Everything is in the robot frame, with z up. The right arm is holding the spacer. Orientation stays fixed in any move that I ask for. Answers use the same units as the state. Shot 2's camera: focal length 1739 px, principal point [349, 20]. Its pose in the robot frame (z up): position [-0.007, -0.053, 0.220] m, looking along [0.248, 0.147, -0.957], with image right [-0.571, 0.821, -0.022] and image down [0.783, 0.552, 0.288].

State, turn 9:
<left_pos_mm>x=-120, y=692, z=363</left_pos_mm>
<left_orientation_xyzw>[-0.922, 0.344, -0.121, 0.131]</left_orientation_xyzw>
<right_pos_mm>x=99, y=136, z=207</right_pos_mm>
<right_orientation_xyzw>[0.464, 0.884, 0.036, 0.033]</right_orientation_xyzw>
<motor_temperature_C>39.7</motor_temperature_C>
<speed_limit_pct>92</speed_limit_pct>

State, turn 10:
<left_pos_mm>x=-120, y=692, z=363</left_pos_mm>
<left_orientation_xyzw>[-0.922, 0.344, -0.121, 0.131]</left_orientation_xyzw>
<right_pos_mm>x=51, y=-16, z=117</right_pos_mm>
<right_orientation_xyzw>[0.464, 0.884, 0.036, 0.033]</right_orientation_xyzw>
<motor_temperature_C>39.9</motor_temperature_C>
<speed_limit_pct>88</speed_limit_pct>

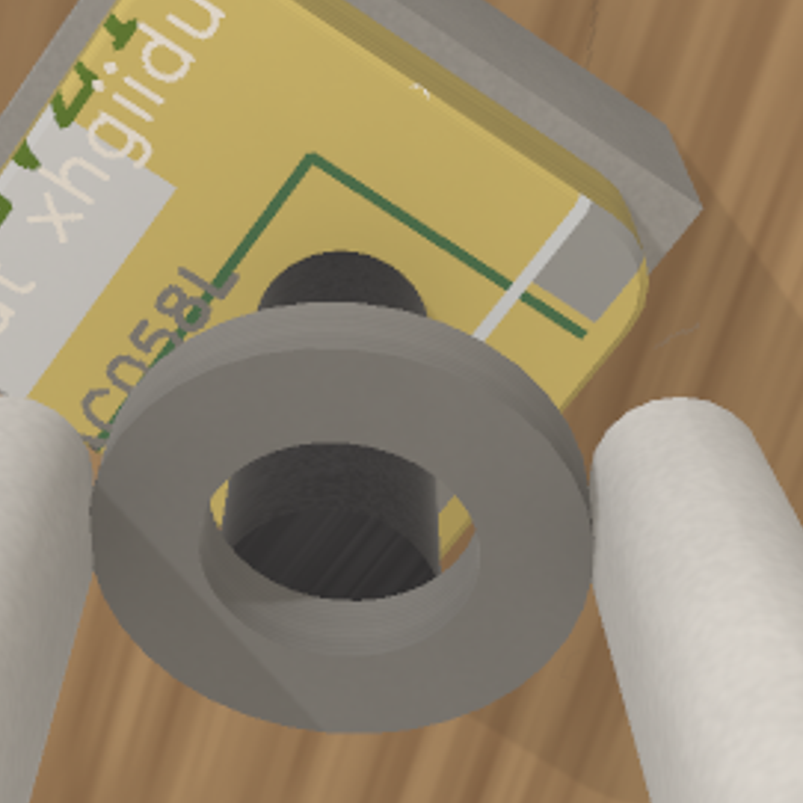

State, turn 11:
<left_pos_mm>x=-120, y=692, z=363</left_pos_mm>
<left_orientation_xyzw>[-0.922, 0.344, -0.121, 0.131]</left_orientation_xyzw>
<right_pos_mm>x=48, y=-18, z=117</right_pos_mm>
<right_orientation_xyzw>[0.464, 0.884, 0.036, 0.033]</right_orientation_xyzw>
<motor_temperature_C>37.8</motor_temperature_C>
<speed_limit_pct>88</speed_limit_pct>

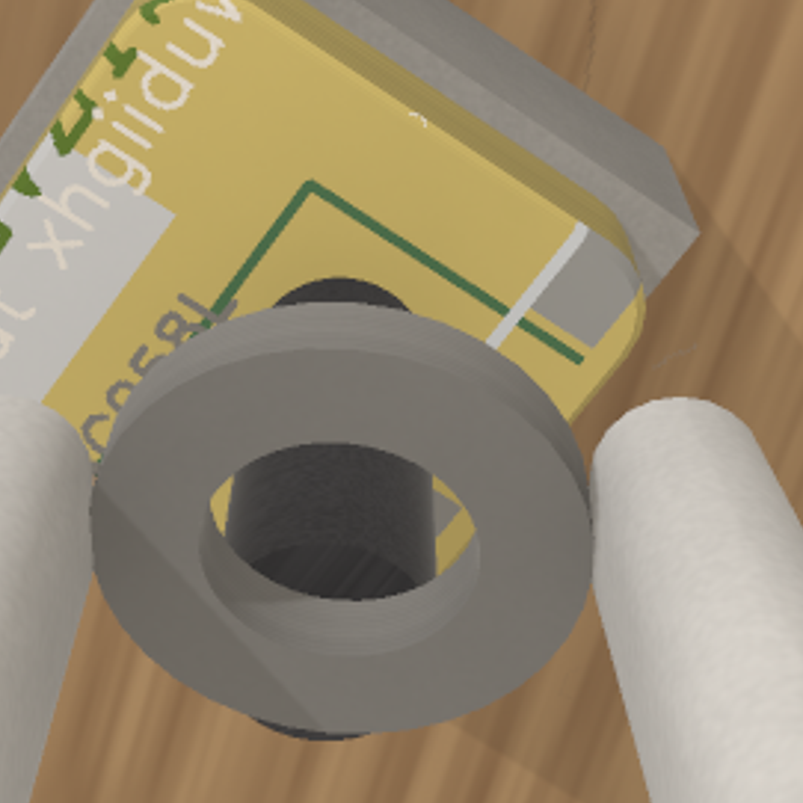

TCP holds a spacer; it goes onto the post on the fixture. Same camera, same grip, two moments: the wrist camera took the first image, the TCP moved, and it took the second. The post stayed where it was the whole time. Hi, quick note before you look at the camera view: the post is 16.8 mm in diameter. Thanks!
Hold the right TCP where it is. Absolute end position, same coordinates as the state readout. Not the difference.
x=48, y=-18, z=117
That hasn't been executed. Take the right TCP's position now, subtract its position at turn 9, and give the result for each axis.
x=-51, y=-154, z=-90
